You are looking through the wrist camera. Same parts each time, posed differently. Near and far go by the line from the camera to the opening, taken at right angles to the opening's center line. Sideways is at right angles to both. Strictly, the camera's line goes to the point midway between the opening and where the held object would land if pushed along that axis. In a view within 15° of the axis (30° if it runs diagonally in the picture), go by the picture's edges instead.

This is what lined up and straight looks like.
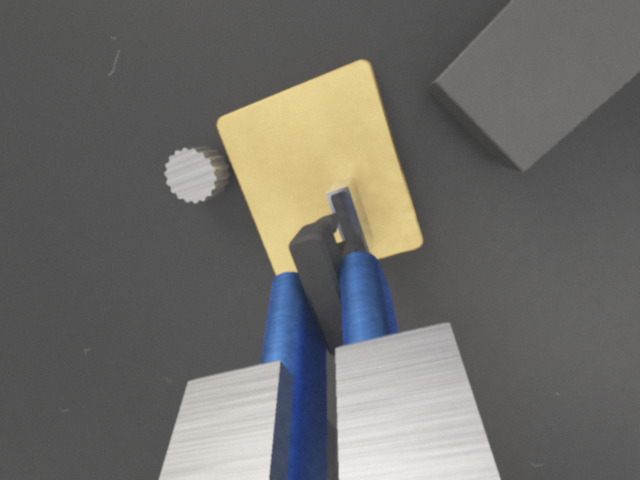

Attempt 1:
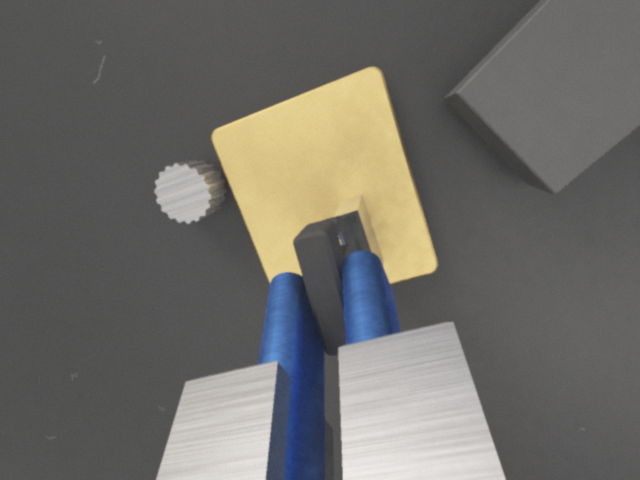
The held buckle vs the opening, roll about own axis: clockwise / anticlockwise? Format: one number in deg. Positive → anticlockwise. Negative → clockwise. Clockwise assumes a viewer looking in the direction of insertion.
-4

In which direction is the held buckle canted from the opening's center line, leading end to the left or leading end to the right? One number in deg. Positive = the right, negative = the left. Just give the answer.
1

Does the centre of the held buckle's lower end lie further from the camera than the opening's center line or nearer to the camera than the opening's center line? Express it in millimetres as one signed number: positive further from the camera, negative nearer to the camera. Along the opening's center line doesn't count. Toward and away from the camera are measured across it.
-3.3

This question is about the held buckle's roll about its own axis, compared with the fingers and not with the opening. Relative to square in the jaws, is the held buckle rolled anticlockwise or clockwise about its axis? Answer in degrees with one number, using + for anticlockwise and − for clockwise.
-4

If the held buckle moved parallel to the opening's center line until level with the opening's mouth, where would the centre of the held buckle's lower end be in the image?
(346, 242)

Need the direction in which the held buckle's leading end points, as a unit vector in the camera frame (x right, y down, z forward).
[0.17, -0.24, 0.96]

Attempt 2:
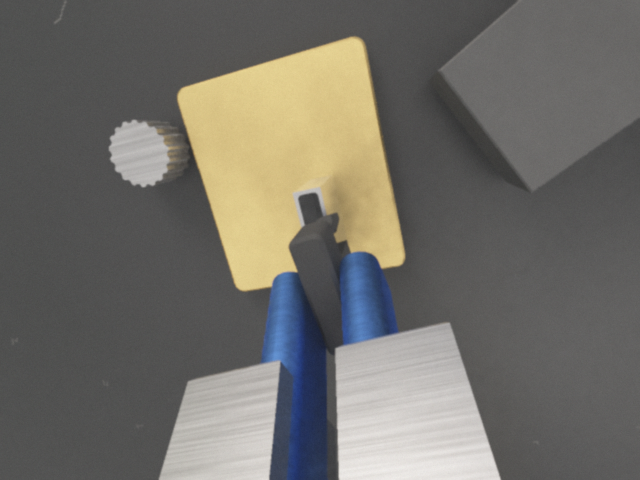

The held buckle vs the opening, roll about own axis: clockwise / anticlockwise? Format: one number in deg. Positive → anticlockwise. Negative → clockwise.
6

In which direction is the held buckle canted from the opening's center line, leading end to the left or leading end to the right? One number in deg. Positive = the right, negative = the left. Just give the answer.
0

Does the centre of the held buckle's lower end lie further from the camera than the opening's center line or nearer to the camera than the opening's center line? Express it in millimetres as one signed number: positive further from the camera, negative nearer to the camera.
0.3

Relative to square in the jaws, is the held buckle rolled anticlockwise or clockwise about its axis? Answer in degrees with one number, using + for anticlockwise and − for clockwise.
0

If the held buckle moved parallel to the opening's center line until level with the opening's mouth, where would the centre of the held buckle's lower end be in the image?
(342, 247)

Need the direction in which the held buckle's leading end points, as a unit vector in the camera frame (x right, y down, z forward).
[0.16, -0.28, 0.95]

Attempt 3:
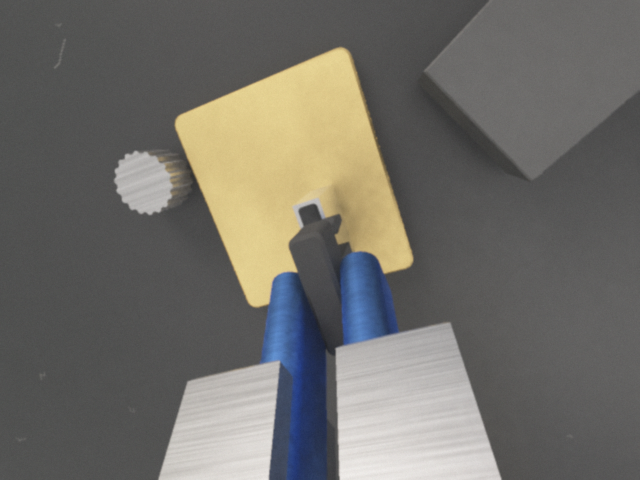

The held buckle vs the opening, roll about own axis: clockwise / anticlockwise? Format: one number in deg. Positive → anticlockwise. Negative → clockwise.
0

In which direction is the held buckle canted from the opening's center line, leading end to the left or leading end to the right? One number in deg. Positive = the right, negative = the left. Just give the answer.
1

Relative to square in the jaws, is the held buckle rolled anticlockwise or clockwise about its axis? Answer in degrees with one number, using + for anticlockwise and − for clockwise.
0

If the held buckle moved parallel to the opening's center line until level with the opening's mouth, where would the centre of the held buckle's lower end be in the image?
(344, 249)

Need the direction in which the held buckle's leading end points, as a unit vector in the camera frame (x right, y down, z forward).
[0.18, -0.27, 0.95]

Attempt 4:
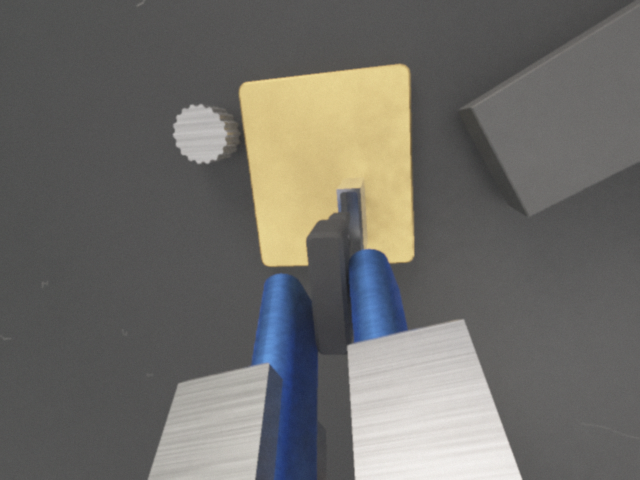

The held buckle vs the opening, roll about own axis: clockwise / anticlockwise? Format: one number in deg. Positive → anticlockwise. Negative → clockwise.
0

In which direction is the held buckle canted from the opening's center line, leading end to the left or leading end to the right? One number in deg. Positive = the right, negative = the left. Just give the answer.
0

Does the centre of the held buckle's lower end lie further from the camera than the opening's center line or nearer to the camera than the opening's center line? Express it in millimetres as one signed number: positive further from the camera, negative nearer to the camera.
-0.2

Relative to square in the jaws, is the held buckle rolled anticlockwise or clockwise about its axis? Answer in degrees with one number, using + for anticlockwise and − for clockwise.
-15

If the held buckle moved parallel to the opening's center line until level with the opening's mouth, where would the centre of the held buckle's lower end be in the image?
(350, 226)

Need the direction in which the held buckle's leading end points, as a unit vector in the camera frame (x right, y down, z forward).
[0.16, -0.28, 0.95]

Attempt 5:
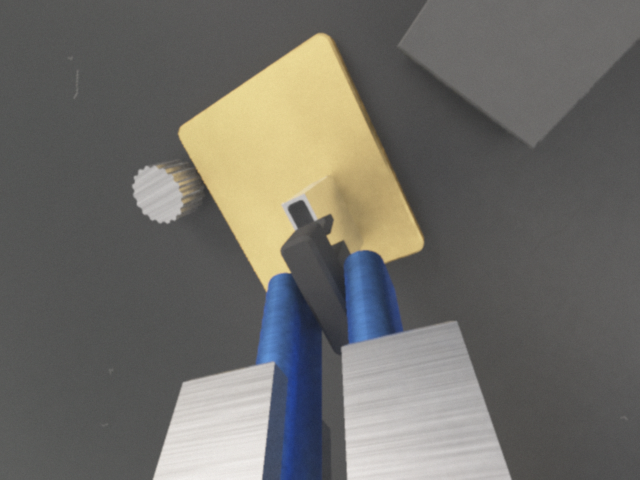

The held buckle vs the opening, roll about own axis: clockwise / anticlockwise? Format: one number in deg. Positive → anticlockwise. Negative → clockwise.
0

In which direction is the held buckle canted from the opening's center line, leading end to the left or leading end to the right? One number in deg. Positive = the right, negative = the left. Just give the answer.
-8

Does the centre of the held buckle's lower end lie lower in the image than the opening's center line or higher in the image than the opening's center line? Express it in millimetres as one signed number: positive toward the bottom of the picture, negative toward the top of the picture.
1.7

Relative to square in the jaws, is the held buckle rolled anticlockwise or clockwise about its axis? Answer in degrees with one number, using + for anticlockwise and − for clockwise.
8

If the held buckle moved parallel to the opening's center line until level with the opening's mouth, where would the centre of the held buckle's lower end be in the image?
(341, 248)

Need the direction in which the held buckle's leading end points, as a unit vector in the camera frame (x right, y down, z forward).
[0.16, -0.28, 0.95]

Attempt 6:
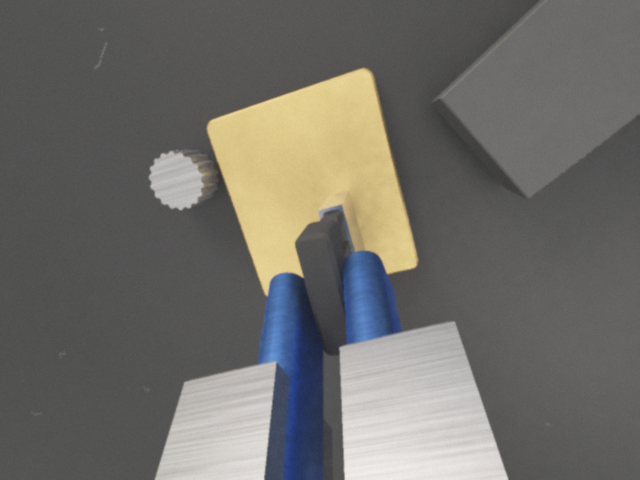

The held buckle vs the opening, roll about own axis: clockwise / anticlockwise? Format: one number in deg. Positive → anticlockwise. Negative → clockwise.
-2

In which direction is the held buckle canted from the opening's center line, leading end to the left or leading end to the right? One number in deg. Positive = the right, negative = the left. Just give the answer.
0

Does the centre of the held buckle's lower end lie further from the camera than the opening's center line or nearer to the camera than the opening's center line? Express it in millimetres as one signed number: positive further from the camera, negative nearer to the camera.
-5.5

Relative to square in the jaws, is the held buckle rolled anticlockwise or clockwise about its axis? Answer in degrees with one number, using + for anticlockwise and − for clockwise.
-5

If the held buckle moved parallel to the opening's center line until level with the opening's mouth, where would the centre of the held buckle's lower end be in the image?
(347, 233)

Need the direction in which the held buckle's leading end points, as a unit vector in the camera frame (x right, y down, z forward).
[0.16, -0.28, 0.95]

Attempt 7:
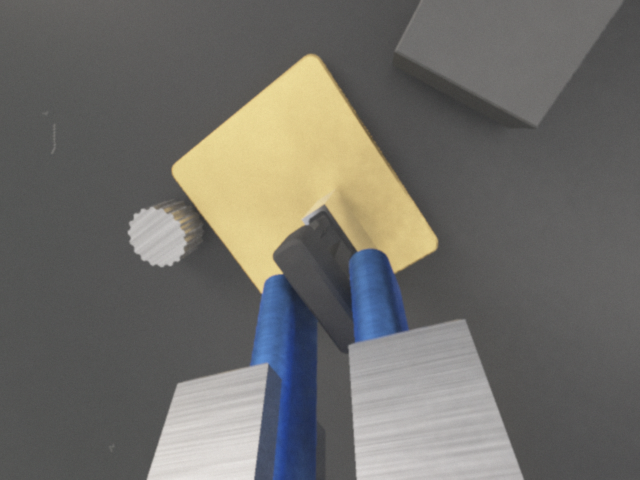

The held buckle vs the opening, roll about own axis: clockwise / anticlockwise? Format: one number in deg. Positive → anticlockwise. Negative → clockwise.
0

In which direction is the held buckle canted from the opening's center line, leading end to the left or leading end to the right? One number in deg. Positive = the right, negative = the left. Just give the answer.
0

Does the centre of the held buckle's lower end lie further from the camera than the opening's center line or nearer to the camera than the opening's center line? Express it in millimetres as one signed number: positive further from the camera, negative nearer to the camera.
-0.2

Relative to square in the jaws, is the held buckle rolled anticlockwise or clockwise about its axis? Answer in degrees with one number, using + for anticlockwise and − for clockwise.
16

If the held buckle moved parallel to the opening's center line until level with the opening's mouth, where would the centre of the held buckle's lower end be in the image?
(339, 249)

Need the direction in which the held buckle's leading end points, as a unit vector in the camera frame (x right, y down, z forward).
[0.16, -0.29, 0.94]
